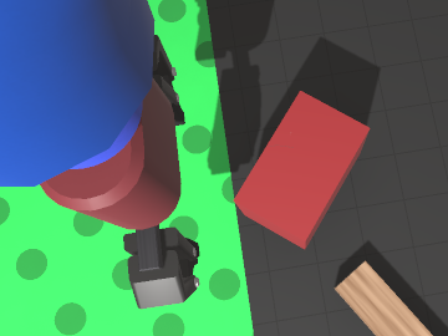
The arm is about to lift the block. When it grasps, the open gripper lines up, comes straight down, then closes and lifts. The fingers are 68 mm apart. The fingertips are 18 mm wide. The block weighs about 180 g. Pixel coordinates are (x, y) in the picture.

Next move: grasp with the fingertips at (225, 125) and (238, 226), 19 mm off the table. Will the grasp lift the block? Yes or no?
No
